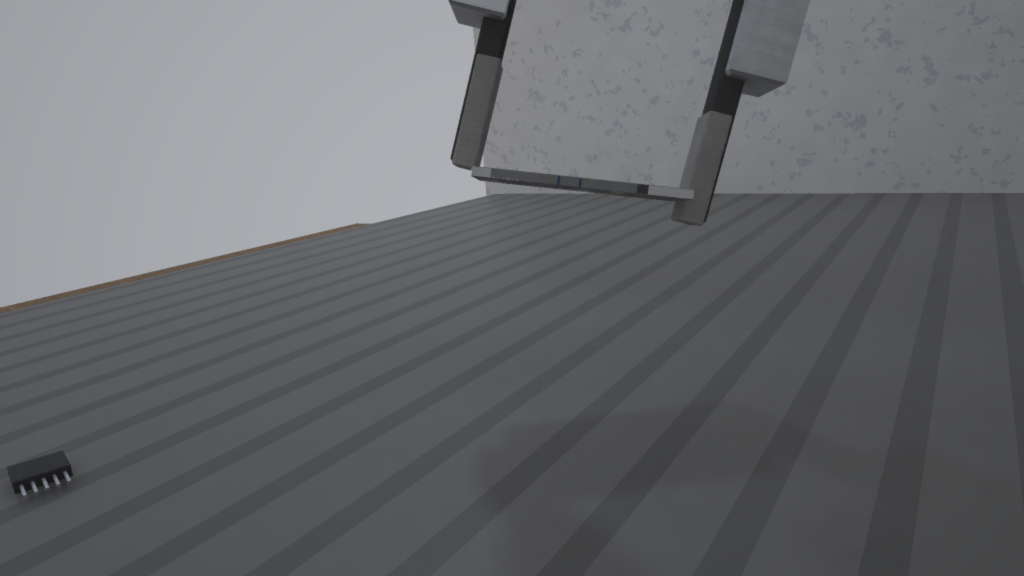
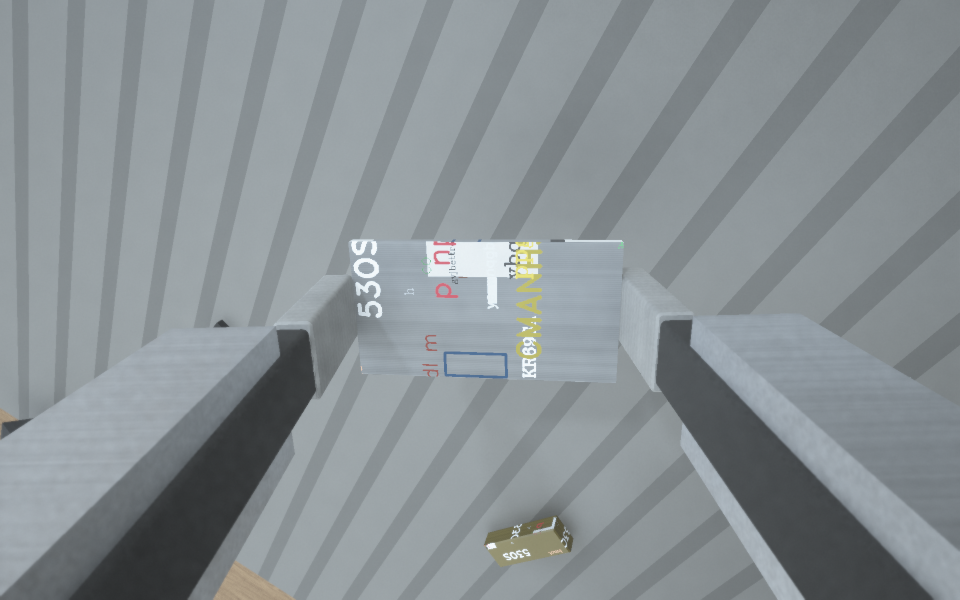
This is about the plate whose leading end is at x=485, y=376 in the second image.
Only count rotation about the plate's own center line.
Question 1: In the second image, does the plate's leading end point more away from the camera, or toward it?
Away
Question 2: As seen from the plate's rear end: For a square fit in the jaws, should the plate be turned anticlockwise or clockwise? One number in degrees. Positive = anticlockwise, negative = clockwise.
+8
